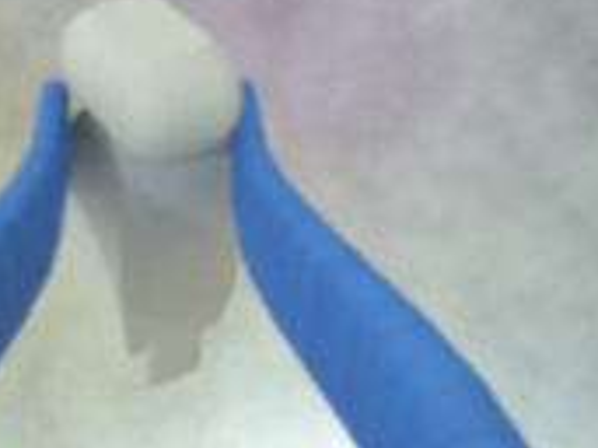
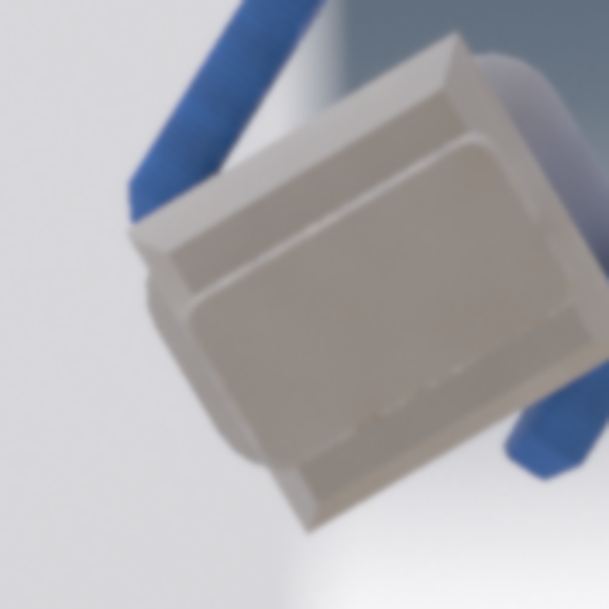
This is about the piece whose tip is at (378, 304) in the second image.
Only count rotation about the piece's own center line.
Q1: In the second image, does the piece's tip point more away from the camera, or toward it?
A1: Toward

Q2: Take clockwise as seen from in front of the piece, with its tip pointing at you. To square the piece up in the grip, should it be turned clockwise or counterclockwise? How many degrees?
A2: Counterclockwise, 27.0 degrees
